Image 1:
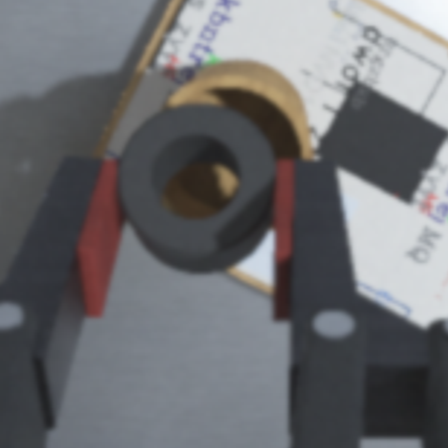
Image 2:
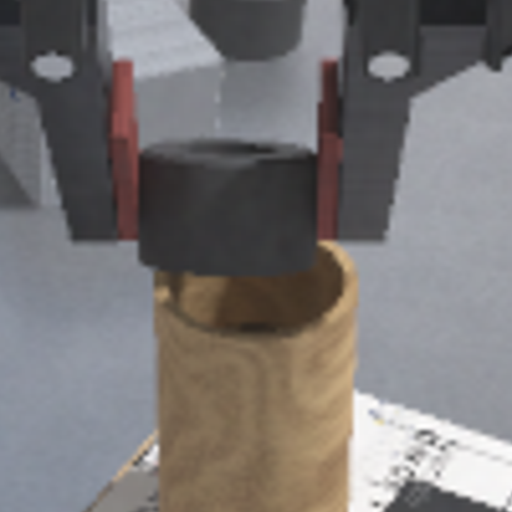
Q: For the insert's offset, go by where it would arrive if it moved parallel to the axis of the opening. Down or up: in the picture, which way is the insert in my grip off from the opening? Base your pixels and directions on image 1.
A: down
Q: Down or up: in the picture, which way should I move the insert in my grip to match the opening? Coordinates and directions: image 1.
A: up
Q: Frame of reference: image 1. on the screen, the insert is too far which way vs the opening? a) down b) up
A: a
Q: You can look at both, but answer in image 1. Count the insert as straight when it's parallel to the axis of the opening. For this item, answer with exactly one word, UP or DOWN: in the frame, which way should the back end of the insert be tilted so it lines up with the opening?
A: DOWN
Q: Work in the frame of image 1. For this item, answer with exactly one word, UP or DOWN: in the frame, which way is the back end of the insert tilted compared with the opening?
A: UP
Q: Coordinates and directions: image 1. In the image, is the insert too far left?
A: Yes
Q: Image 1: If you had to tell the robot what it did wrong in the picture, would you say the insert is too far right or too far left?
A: I'd say it's too far left.
